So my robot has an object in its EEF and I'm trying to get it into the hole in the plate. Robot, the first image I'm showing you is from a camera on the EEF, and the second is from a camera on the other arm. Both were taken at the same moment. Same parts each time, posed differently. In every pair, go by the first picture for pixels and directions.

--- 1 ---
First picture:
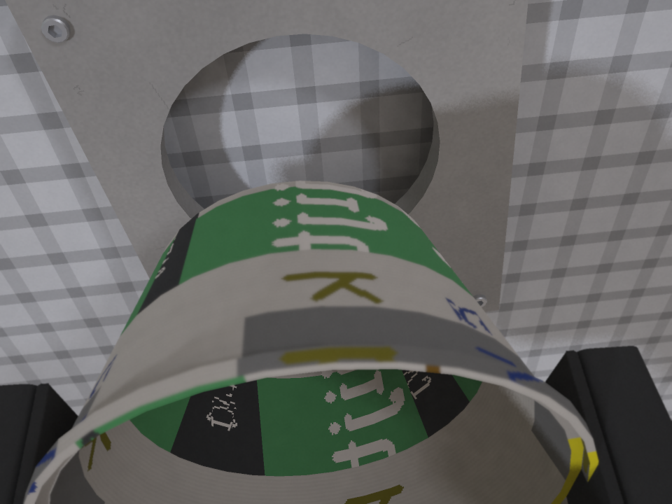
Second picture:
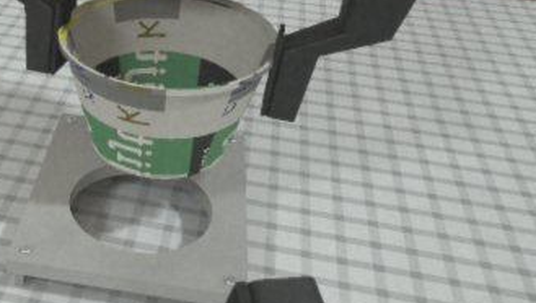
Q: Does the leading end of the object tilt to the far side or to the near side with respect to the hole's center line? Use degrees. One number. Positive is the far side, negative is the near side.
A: 2.0
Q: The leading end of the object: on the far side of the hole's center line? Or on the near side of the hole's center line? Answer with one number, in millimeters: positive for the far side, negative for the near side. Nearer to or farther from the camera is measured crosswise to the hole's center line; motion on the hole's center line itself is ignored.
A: 7
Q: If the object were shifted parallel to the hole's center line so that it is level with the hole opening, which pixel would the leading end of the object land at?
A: (292, 192)
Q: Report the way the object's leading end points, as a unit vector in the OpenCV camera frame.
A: [-0.11, -0.69, 0.71]

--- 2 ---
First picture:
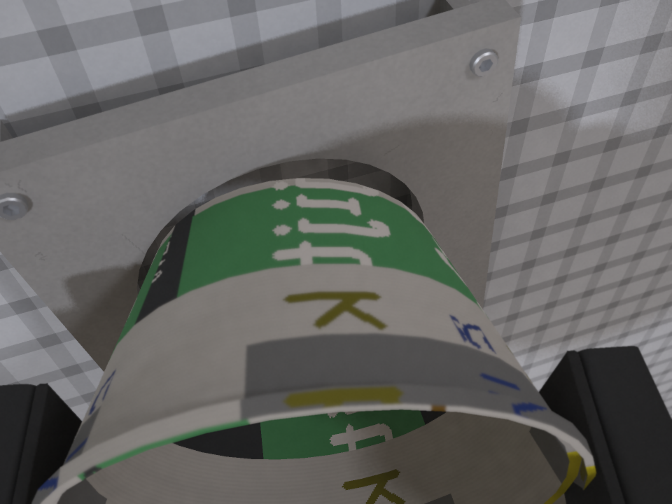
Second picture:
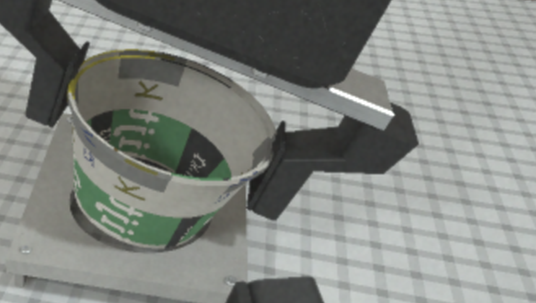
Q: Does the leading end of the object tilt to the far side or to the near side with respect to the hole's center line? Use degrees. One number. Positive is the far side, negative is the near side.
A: 2.1
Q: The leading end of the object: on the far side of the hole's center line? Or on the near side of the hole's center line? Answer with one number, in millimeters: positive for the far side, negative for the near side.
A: -5
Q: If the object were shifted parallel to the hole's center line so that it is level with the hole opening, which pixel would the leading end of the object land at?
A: (288, 255)
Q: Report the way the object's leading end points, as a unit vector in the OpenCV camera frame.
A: [-0.11, -0.76, 0.64]

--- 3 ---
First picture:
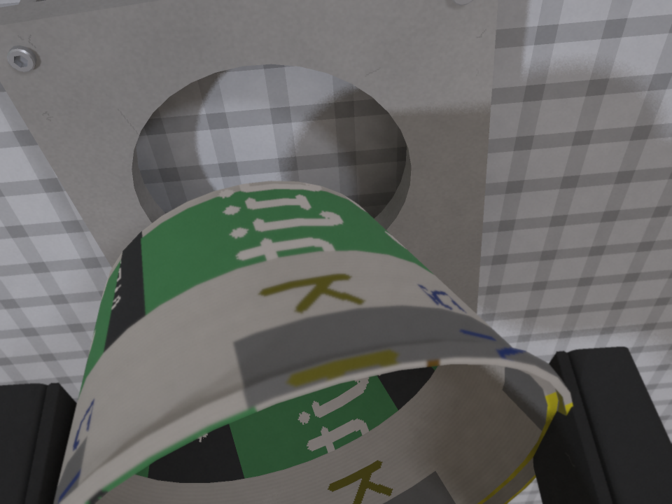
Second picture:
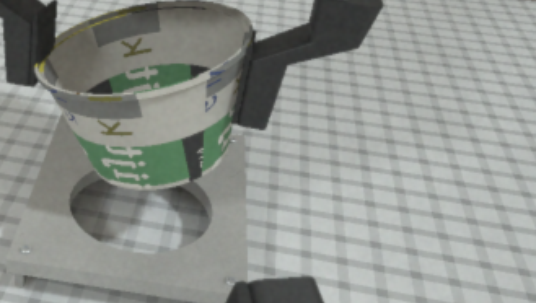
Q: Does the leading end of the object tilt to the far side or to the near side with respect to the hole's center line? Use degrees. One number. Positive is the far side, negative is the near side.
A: 1.9
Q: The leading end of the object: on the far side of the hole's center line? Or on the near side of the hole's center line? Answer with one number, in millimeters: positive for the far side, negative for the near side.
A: 2
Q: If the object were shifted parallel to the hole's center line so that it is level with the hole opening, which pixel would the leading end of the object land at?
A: (253, 194)
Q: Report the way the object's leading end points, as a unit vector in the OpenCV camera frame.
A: [-0.32, -0.70, 0.64]
